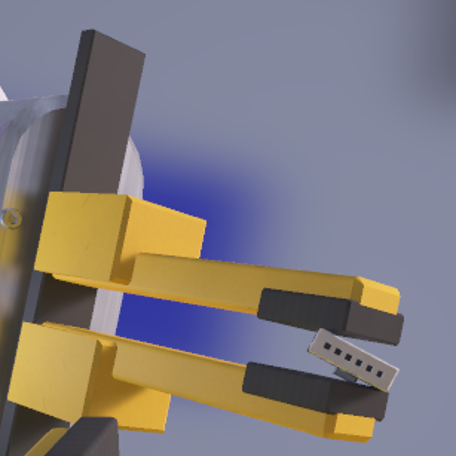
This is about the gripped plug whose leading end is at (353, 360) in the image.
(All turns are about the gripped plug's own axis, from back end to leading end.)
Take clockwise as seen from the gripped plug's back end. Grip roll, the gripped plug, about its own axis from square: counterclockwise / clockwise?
Counterclockwise
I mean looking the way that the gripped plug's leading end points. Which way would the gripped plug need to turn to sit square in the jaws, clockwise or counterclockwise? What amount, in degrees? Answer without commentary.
Clockwise, 17 degrees
